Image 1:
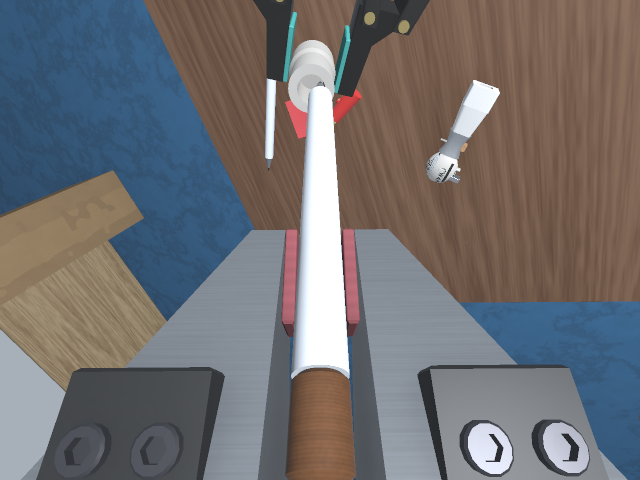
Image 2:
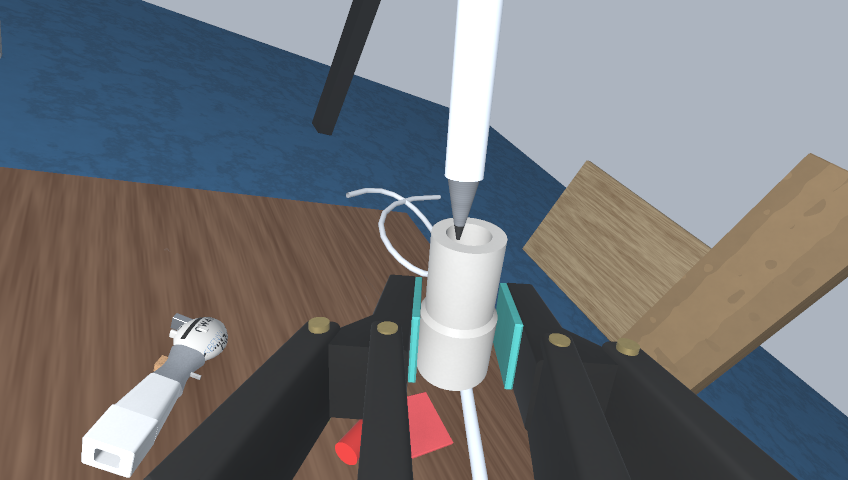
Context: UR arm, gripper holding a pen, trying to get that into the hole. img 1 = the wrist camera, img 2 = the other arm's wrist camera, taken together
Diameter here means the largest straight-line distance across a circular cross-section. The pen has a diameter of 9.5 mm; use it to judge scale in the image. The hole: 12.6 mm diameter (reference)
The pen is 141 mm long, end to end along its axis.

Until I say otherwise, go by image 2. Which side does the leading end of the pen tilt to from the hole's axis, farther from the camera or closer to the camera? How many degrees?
5.3° closer
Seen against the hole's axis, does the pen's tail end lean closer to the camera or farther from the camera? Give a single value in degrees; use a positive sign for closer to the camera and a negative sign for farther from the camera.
-5.3
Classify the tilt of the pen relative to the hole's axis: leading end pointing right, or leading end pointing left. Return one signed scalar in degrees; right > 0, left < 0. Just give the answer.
1.4
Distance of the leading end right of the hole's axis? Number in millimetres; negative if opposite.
-2.7
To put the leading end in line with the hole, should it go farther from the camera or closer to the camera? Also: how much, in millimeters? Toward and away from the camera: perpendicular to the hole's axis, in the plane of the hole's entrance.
4.1 mm farther
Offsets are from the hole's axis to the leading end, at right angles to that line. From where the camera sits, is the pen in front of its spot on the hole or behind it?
in front
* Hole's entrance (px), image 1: [311, 89]
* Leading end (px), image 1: [320, 82]
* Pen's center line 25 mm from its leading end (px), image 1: [320, 106]
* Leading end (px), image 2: [458, 239]
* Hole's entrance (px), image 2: [469, 234]
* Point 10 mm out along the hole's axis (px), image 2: [473, 200]
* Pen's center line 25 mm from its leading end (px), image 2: [467, 143]
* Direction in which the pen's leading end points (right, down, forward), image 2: [-0.05, 0.91, 0.41]
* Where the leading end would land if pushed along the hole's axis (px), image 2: [458, 240]
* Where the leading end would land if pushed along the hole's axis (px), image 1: [320, 82]
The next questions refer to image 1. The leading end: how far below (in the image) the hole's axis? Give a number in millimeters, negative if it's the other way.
-3.0
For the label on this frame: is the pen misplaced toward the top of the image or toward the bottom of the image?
Top
